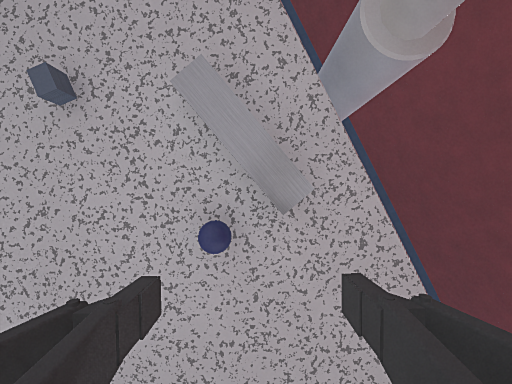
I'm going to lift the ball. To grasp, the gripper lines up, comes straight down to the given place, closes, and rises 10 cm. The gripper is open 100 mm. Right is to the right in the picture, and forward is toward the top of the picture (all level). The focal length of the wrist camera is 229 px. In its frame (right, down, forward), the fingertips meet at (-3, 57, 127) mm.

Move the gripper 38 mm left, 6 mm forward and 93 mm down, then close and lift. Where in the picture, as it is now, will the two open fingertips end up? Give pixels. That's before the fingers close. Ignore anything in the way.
(161, 242) and (265, 241)

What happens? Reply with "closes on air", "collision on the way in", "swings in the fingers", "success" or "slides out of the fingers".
success
